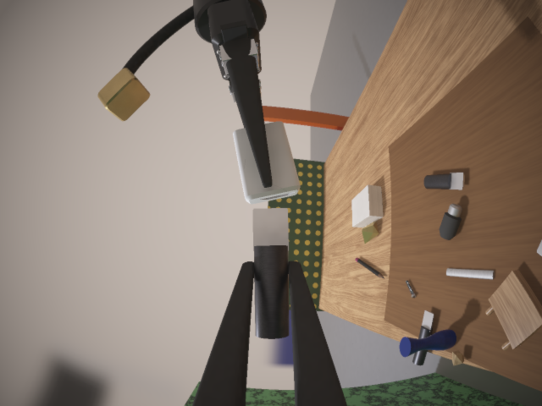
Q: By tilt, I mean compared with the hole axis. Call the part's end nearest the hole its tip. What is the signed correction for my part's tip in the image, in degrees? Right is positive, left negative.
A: -11°
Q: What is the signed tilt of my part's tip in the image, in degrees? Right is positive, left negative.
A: 11°
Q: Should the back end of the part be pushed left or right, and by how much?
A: Right, 11°
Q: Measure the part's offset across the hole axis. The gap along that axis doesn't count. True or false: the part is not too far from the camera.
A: True
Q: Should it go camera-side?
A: No.
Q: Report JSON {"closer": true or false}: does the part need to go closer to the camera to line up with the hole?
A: {"closer": false}
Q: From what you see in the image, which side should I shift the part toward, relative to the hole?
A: The right
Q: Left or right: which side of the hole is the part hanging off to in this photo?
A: left
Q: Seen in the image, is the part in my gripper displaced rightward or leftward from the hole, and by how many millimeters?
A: Leftward, 6.1 mm
